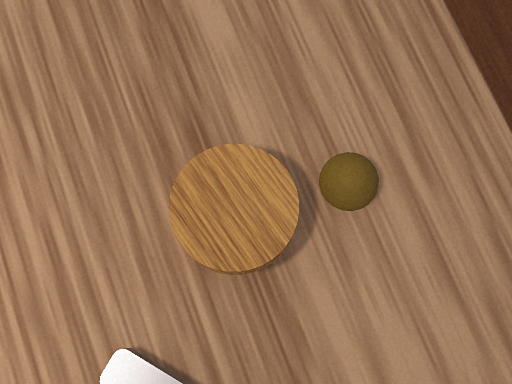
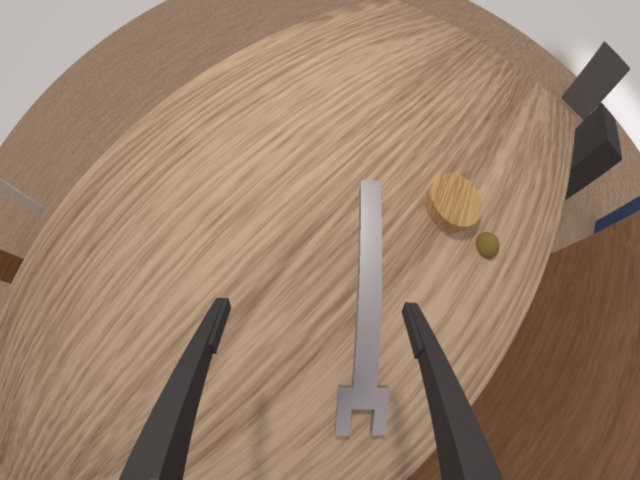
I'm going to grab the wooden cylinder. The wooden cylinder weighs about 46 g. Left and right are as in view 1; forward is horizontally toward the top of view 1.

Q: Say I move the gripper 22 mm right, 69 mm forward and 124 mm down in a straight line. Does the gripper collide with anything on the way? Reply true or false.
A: true
